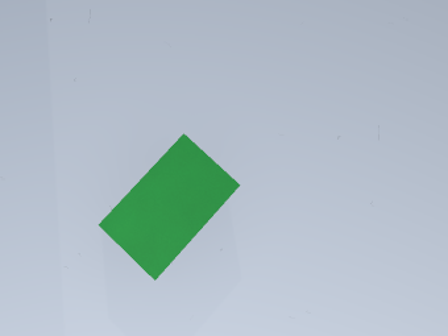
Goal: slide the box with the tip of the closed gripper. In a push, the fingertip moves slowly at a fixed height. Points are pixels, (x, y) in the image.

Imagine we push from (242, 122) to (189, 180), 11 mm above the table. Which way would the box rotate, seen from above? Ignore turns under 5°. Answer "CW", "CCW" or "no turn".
no turn
